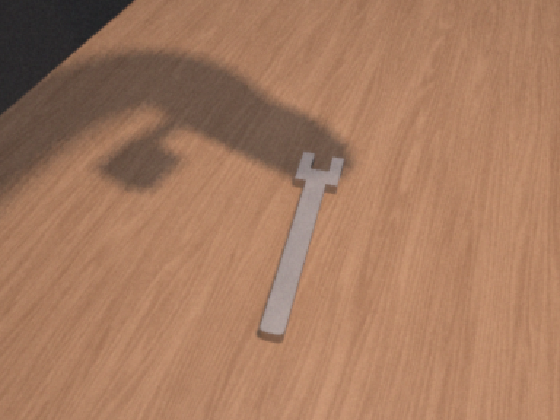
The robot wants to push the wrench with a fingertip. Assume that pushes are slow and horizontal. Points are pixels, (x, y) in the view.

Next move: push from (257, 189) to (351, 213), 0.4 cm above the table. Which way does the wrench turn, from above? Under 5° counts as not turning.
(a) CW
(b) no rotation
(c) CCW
a
